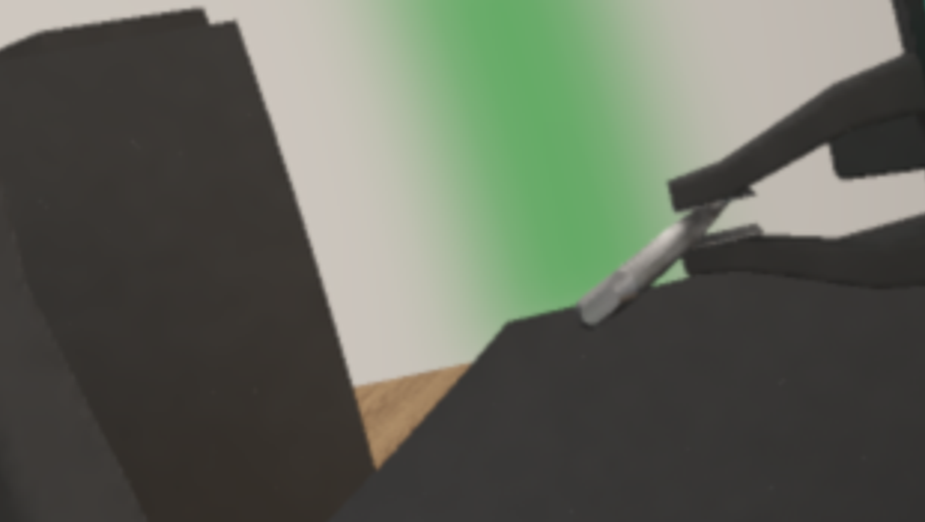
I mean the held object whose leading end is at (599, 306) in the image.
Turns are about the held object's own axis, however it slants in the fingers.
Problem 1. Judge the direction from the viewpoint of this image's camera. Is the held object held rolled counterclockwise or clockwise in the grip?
Counterclockwise
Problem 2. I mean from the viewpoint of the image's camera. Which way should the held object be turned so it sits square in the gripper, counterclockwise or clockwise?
Clockwise
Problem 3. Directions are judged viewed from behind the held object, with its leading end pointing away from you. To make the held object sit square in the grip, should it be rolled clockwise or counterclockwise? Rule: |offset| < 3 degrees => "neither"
Counterclockwise
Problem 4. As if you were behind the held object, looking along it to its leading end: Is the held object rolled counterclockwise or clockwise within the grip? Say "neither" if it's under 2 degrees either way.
Clockwise
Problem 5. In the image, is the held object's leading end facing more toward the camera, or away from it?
Toward
